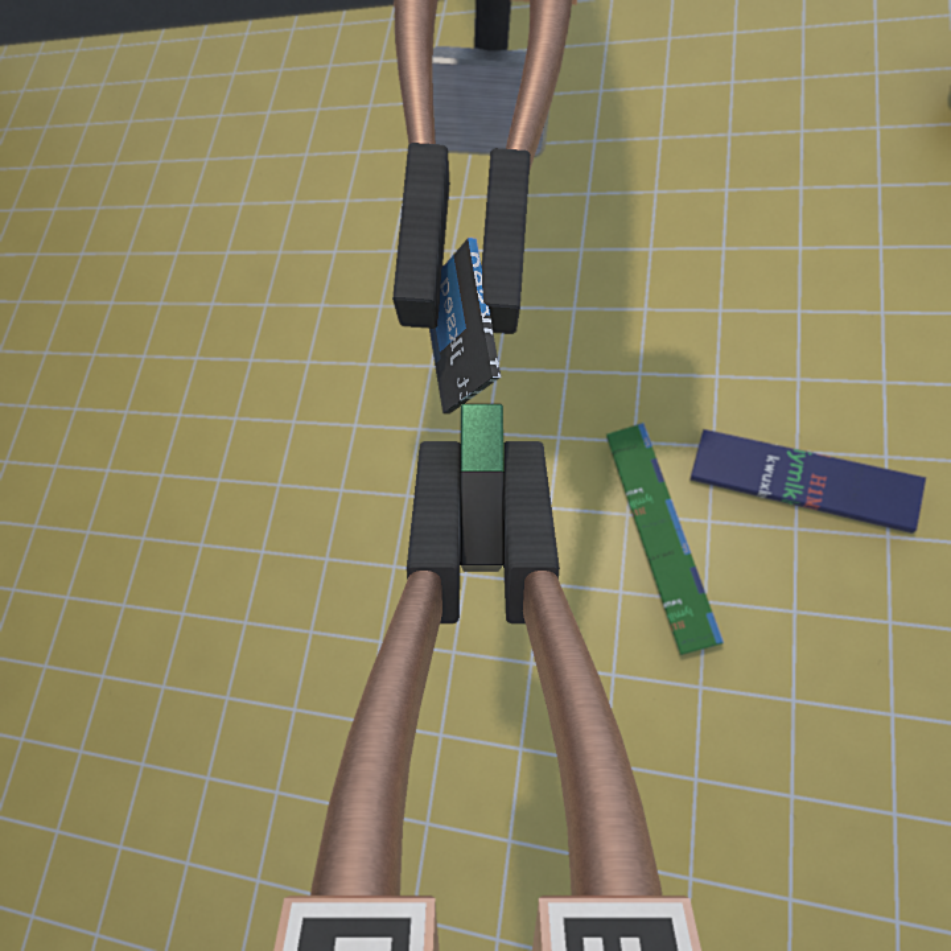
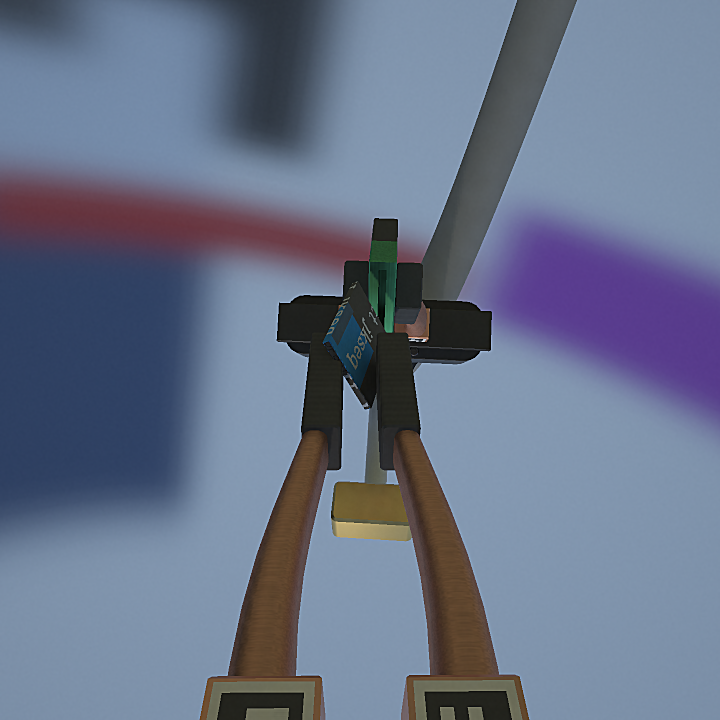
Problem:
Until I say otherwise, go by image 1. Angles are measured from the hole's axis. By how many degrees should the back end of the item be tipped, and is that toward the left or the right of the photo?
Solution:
9°, toward the right.
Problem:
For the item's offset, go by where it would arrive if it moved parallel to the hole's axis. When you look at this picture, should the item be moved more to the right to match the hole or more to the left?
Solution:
right
